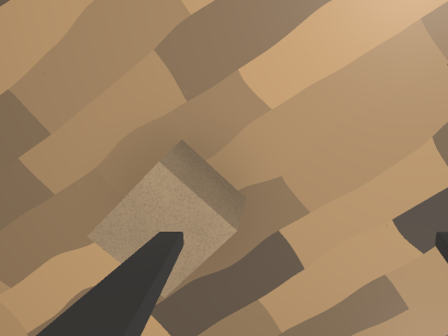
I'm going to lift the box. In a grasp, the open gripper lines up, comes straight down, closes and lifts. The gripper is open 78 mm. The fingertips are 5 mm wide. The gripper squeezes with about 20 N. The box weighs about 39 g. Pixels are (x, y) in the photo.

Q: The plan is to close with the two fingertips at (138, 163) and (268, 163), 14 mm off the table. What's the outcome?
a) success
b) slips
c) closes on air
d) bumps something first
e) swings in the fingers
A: b
